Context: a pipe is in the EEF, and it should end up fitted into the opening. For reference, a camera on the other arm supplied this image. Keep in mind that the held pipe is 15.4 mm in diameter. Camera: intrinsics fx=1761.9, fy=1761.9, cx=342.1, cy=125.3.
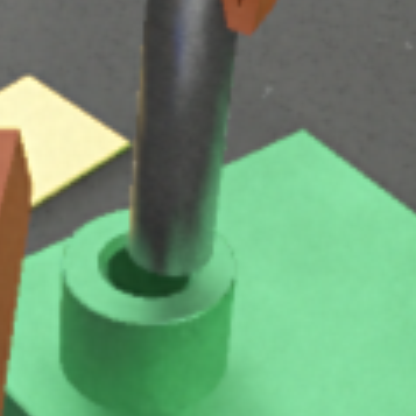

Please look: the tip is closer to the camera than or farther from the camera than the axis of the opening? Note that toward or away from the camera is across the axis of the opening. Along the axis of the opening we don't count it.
Closer
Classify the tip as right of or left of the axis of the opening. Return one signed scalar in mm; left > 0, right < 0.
-3.6
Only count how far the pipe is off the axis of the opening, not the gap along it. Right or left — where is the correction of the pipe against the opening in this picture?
Left
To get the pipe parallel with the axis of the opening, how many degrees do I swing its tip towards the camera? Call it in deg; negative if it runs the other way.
-1
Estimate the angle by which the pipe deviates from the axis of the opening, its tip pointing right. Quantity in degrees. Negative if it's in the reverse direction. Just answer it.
-1
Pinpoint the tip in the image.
(170, 247)
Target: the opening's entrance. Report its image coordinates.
(149, 263)
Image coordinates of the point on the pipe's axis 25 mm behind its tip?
(180, 135)
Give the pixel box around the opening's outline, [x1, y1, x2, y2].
[106, 235, 192, 292]
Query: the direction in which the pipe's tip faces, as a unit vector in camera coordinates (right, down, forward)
[-0.13, 0.80, 0.58]
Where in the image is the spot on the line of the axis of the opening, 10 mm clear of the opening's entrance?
(152, 221)
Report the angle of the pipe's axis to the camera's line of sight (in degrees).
50
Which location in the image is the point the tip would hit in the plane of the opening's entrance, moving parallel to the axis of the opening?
(168, 271)
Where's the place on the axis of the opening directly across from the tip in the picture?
(151, 239)
